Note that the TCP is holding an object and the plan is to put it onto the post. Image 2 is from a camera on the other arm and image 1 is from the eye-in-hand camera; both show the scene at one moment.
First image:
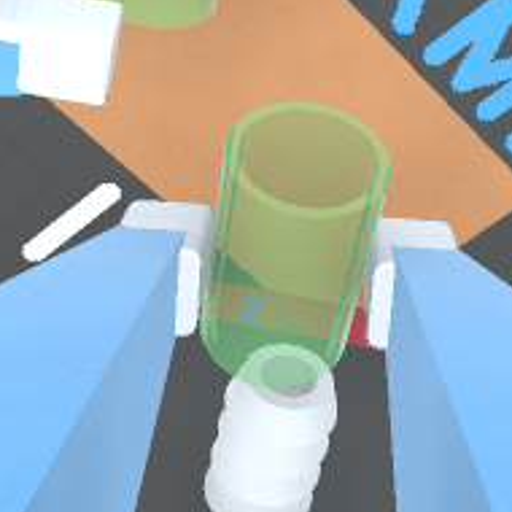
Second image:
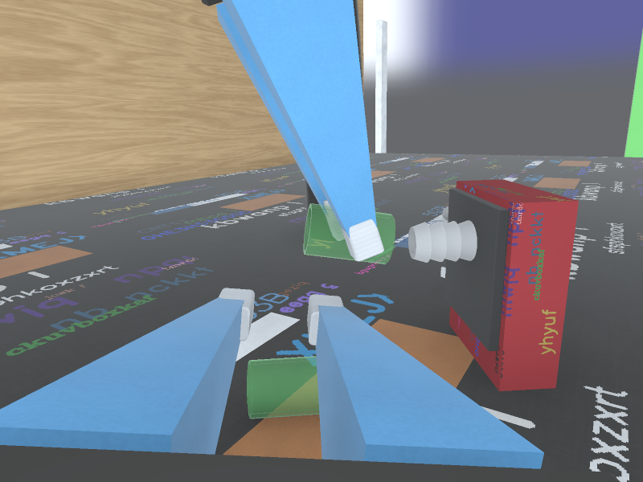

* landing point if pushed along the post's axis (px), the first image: (259, 386)
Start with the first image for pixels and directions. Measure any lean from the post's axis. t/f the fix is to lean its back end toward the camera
false
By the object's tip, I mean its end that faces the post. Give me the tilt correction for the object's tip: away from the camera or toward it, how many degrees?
Toward the camera, 10°
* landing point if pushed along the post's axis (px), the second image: (414, 238)
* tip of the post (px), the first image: (289, 375)
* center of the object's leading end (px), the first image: (274, 328)
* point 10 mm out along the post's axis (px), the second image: (388, 243)
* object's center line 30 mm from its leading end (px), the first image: (306, 172)
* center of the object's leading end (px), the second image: (387, 239)
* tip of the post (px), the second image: (412, 242)
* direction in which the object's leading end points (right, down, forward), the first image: [-0.19, 0.76, 0.62]
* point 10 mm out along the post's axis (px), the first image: (303, 323)
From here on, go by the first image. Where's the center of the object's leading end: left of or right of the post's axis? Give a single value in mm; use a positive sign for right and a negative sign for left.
-4
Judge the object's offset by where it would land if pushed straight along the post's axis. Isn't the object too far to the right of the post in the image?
No
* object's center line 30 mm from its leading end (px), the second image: (314, 229)
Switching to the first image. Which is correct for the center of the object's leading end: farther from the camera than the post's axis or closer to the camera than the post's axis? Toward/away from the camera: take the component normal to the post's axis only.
closer
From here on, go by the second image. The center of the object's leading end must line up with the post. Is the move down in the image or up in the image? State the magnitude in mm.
down, 2 mm
